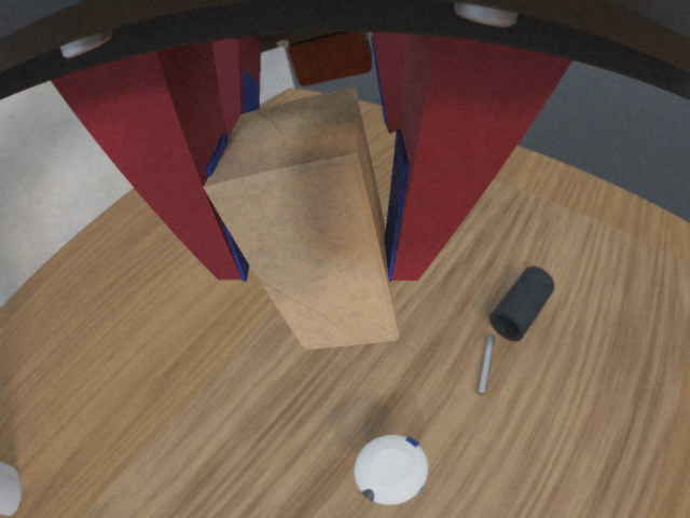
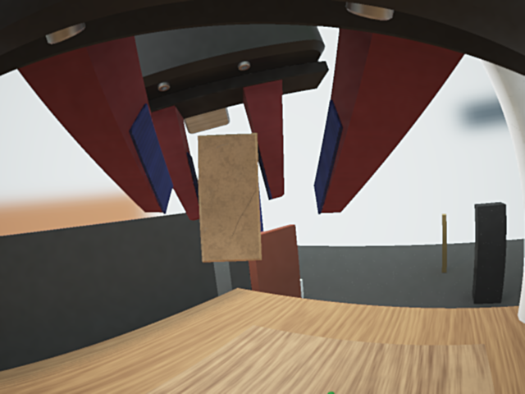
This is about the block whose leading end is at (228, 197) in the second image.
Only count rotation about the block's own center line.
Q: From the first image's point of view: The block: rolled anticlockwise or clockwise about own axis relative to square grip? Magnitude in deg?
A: anticlockwise, 13°
